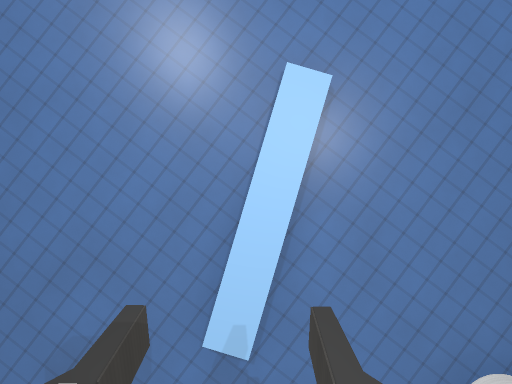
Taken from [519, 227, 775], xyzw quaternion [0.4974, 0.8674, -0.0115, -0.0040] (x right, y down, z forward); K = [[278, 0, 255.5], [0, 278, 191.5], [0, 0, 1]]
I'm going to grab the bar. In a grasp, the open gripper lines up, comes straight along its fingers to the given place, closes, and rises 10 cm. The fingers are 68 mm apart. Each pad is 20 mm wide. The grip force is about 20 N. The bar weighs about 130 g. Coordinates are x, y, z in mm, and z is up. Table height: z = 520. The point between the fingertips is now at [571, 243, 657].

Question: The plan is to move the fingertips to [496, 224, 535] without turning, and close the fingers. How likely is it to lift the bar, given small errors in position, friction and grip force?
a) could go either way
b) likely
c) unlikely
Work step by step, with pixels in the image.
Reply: Open fingertips: [228, 173] and [307, 173]
Their height above the table: 15 mm
Way in: clear.
The fingers overlap it by 1 mm from their tips.
They meet a corner or a slope.
That's too steep for friction to hold.
Answer: c
